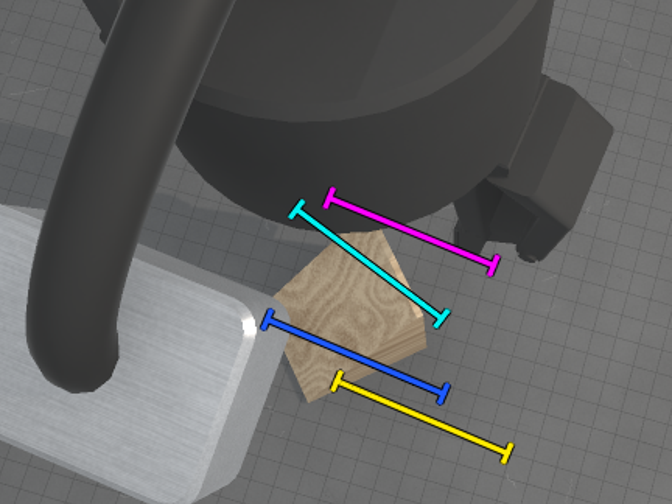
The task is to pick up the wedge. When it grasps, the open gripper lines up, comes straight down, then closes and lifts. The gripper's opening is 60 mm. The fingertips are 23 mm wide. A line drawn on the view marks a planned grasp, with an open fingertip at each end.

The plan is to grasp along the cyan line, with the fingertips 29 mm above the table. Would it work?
Yes.
